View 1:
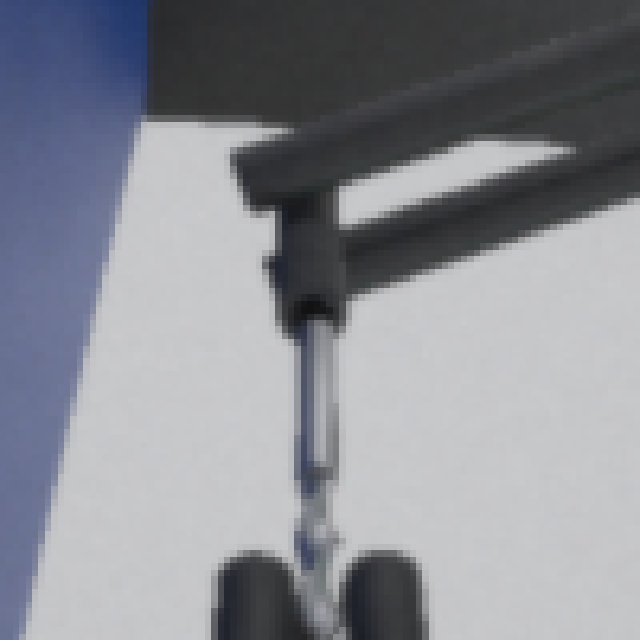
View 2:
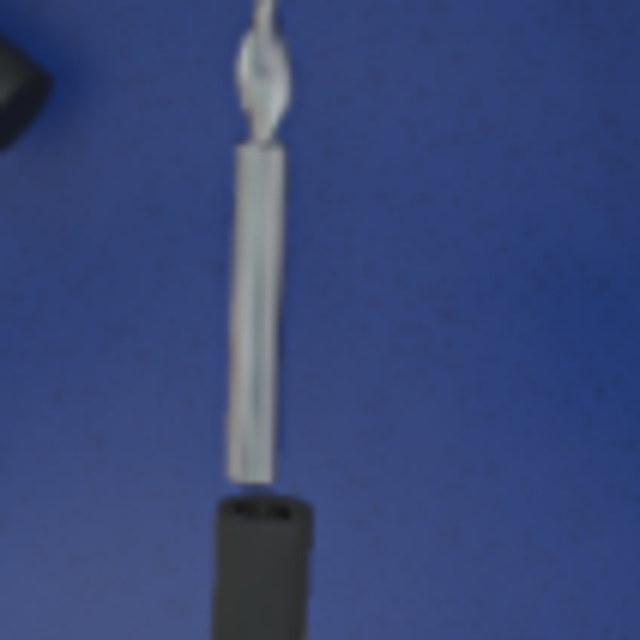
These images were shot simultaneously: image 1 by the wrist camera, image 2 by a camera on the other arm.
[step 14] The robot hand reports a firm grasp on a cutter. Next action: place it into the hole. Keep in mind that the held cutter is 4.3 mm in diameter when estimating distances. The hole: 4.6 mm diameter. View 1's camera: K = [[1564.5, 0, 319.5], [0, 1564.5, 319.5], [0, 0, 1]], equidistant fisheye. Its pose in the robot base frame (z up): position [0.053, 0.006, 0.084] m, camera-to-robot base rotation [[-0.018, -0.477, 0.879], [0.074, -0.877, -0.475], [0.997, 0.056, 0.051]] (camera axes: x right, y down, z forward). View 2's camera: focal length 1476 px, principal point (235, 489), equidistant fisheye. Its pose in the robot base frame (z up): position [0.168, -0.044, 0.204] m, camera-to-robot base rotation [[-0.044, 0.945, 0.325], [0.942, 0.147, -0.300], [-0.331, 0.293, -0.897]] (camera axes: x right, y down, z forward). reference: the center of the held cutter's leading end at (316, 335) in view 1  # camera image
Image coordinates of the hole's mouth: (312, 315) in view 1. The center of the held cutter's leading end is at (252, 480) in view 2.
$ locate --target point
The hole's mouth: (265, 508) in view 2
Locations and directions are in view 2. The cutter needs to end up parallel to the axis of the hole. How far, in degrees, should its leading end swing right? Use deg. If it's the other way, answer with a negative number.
-1

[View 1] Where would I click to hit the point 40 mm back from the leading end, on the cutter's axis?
(318, 555)

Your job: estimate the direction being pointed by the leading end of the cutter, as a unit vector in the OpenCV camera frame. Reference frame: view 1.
[-0.01, -0.49, 0.87]

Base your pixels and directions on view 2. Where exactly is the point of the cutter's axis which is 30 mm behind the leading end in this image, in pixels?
(263, 117)

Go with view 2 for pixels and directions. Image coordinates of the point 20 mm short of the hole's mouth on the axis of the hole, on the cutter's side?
(277, 273)

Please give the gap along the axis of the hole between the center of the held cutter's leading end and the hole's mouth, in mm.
3 mm

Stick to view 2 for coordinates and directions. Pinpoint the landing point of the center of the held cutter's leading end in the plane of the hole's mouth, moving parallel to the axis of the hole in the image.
(250, 508)

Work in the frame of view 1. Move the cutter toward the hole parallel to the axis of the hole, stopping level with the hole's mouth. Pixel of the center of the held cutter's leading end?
(315, 324)

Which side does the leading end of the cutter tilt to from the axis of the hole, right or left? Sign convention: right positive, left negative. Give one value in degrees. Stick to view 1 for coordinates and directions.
1
